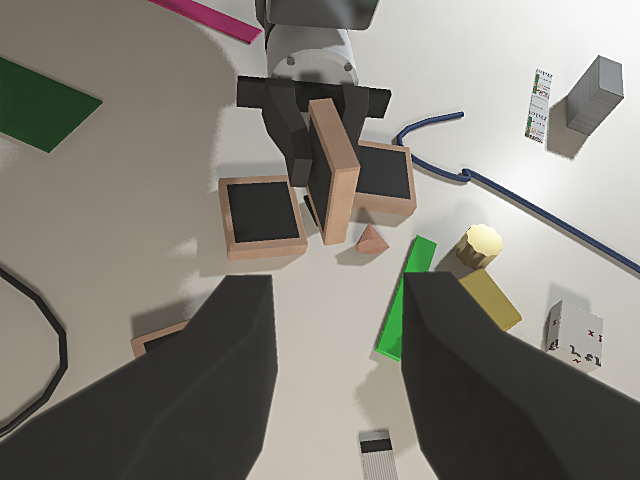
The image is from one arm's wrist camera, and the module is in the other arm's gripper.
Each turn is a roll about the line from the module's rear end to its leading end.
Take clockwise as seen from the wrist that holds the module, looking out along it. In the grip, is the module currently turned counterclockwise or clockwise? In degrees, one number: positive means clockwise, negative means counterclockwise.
+5
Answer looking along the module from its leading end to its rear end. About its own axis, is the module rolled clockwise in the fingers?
no
